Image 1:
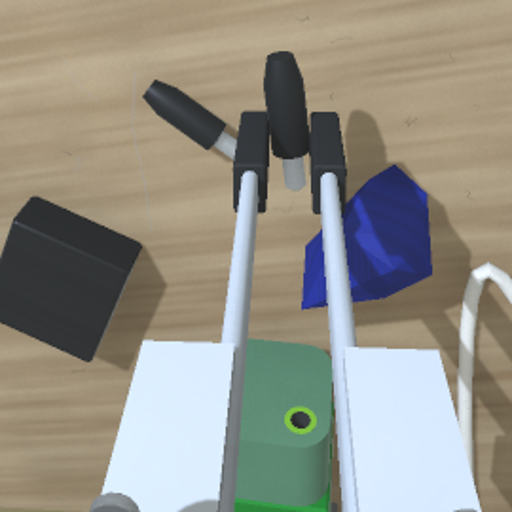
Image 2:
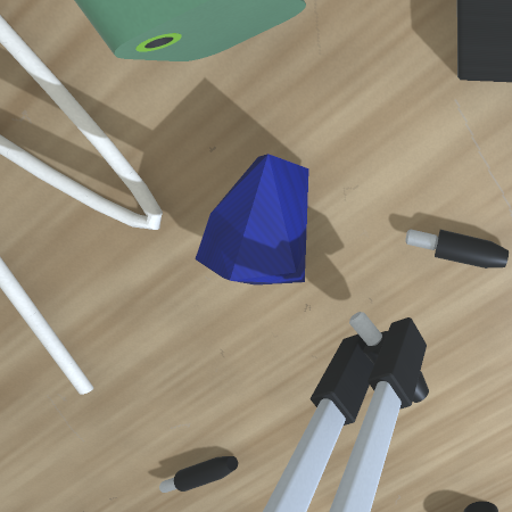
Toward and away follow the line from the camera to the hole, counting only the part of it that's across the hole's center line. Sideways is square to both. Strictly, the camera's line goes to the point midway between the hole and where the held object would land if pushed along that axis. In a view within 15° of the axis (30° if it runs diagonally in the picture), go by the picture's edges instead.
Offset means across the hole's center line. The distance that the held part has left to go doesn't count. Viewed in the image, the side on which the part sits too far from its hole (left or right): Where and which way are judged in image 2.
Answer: Right

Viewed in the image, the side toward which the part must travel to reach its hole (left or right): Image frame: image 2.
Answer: Left

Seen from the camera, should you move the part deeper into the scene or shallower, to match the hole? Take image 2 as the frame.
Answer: Shallower

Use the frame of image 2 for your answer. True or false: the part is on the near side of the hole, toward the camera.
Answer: False

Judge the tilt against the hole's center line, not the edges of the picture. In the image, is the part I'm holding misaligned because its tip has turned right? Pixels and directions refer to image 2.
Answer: No

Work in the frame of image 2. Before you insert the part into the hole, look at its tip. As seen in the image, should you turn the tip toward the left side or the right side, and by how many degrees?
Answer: The right side, 6 degrees
